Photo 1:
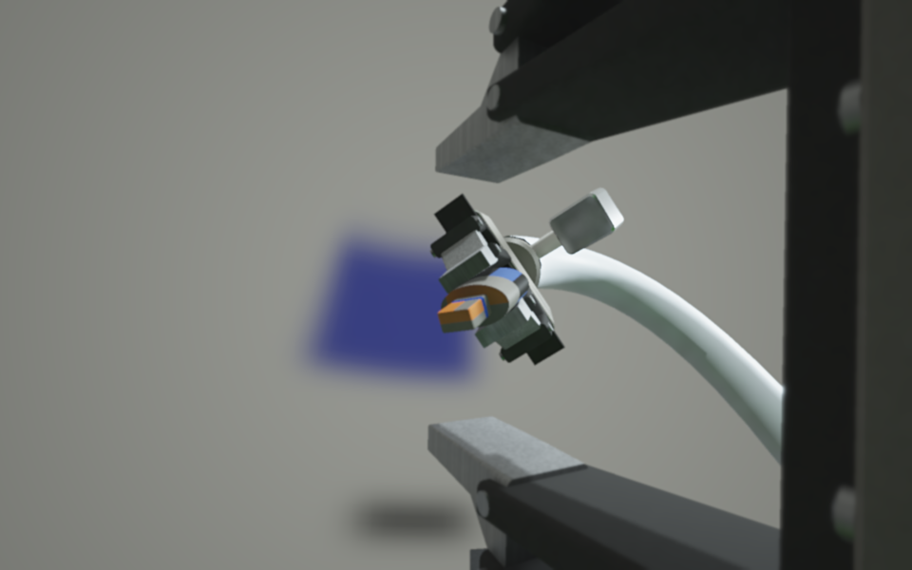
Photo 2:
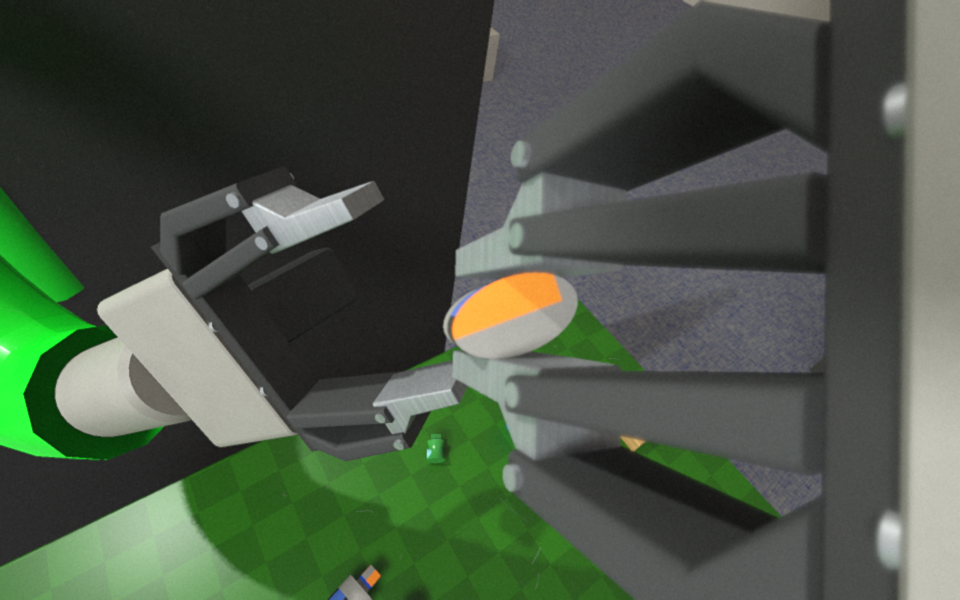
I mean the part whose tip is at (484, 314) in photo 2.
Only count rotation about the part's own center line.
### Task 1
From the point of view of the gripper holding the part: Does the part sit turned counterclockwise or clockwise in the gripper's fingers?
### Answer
Counterclockwise

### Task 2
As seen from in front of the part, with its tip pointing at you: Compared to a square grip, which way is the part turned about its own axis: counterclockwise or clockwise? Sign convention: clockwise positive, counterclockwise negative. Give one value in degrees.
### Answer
+21

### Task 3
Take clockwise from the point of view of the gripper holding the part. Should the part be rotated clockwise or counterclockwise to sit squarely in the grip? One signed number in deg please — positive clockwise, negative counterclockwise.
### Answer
+21

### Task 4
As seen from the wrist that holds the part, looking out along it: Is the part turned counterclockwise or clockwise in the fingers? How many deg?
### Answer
Counterclockwise, 21°
